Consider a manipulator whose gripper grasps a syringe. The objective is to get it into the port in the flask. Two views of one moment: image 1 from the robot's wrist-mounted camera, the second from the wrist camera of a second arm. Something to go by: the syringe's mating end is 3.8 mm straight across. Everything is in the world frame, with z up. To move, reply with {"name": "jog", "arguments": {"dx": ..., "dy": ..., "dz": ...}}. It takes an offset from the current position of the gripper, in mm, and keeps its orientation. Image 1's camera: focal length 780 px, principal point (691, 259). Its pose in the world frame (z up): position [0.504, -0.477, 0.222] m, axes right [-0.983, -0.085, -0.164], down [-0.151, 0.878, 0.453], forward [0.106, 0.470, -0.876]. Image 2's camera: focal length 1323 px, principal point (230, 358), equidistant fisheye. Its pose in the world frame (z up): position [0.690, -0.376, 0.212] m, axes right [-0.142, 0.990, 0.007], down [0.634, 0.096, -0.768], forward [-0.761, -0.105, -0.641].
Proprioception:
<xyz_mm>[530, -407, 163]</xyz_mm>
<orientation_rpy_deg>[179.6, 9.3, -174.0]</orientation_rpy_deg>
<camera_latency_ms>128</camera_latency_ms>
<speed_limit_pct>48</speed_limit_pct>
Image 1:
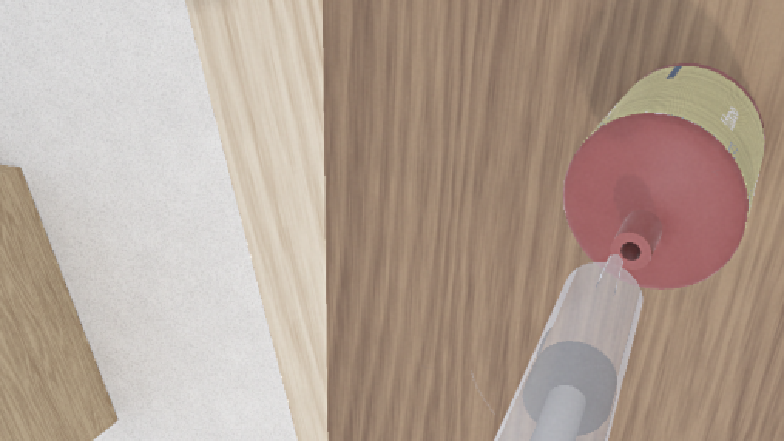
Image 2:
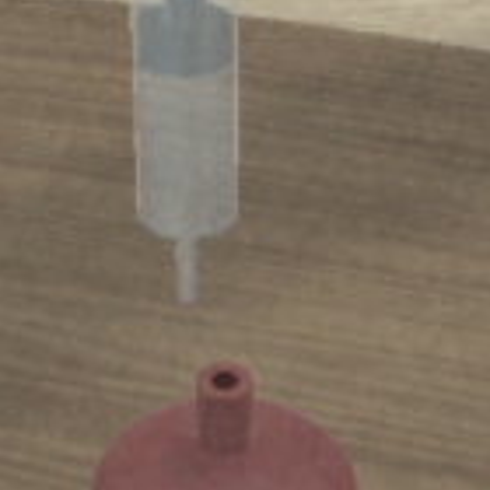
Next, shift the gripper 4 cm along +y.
{"name": "jog", "arguments": {"dx": 0, "dy": 40, "dz": 0}}
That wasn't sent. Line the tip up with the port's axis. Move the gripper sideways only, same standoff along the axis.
{"name": "jog", "arguments": {"dx": 0, "dy": 6, "dz": 0}}
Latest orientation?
[179.6, 9.3, -174.0]
